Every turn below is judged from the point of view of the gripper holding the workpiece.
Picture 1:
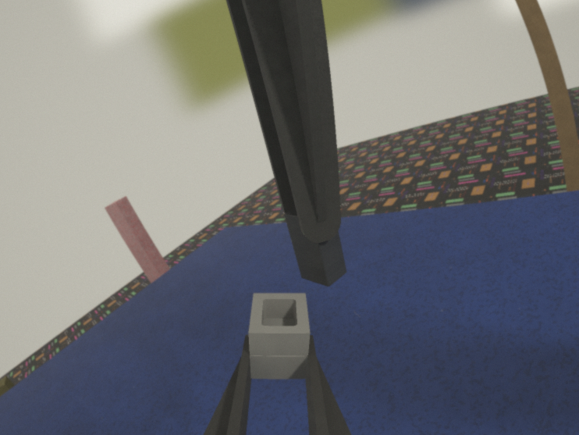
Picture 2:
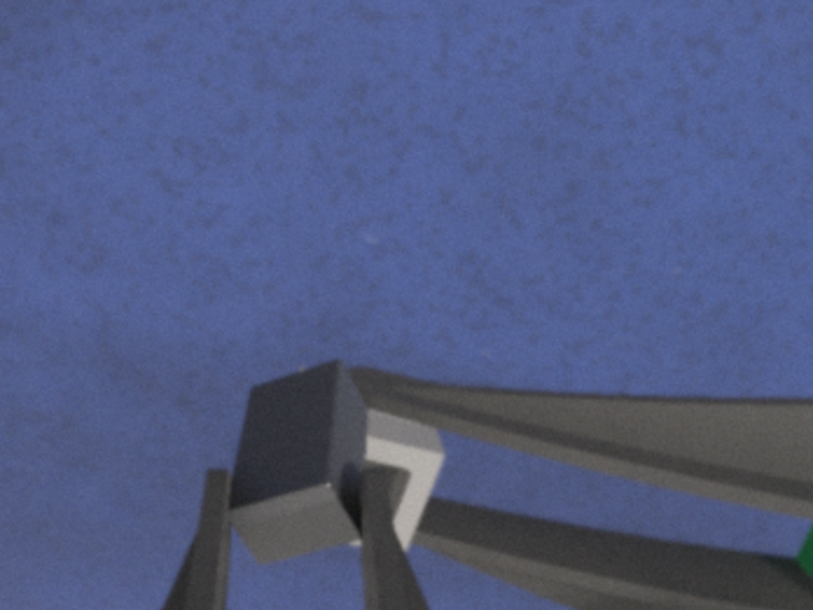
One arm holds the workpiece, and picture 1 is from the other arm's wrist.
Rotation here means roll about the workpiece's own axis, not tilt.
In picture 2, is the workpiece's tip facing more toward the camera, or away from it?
away

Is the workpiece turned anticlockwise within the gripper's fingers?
yes

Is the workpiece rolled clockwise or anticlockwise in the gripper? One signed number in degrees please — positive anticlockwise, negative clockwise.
25
